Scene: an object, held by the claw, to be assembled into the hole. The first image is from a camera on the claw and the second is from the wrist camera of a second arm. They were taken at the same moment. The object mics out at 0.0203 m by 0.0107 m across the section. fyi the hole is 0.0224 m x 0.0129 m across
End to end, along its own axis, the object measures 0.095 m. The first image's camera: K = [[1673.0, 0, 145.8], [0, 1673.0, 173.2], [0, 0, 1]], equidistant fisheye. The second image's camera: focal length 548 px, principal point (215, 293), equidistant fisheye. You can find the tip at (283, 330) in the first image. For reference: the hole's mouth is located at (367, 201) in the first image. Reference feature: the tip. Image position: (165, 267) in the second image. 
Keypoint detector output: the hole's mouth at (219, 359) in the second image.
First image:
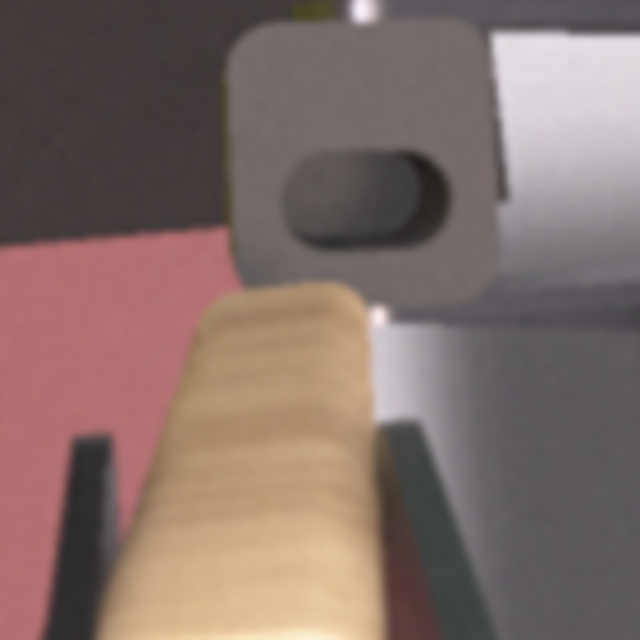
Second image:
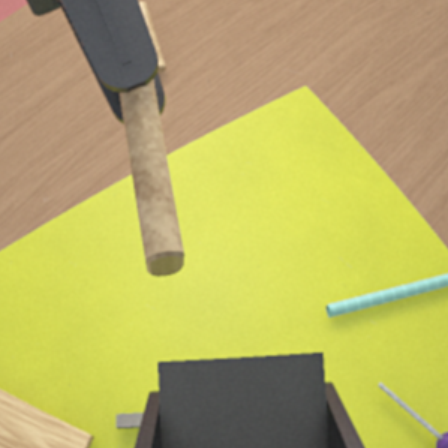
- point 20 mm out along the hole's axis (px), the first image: (385, 208)
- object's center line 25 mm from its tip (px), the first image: (274, 393)
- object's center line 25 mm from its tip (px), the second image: (152, 186)
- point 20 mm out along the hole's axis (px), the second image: (214, 279)
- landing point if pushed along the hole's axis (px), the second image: (170, 362)
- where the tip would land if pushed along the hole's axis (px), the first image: (271, 305)

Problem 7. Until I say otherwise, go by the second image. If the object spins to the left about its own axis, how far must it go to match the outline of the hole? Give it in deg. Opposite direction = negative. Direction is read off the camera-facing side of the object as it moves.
+5

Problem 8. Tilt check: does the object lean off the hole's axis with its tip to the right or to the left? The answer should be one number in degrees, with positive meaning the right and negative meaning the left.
+8

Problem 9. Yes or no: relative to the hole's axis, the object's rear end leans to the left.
yes

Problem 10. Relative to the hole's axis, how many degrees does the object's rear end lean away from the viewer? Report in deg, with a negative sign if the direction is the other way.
+6

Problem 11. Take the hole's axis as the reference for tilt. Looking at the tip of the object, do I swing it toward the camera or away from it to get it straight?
Away

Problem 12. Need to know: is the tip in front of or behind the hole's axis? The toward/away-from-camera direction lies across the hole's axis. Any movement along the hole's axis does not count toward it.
behind

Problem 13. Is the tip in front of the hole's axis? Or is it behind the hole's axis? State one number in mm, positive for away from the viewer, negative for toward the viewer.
+14

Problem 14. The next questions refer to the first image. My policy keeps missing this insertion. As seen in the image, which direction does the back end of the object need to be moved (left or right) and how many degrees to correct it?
Right, 5 degrees

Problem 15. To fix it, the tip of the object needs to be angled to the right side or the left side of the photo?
It needs to be angled to the left side.

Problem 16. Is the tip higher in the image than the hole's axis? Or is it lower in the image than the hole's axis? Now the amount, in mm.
14 mm lower

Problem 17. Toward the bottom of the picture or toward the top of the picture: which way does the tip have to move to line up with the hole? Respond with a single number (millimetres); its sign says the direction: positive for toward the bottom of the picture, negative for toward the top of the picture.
-14

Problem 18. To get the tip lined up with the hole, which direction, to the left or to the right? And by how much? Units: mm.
12 mm right

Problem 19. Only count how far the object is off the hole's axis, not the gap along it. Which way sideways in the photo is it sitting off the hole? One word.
left
